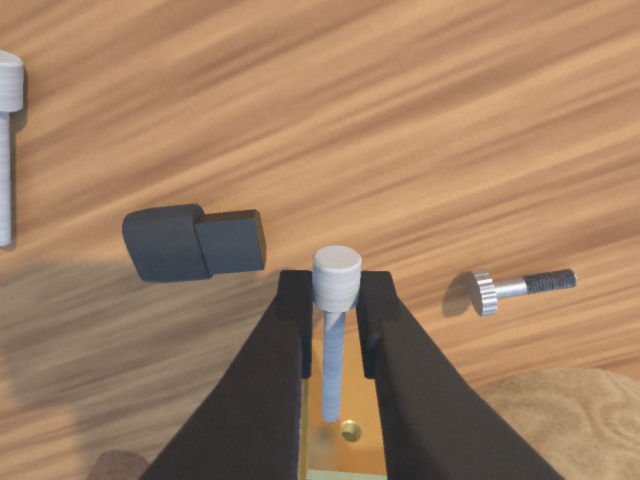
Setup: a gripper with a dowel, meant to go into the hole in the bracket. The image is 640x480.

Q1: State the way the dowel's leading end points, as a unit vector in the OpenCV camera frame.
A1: [-0.01, 0.87, 0.50]

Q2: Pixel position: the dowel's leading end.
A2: (330, 413)

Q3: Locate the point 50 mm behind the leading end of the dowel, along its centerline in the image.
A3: (336, 267)

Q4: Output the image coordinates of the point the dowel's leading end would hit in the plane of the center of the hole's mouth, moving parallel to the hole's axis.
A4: (327, 424)

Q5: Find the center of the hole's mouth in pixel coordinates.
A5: (351, 431)

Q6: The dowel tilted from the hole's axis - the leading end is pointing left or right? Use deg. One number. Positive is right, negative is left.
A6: 8

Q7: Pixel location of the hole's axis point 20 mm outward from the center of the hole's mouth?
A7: (365, 385)

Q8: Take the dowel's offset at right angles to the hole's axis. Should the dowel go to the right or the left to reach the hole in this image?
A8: The right

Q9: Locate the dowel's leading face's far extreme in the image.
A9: (332, 406)
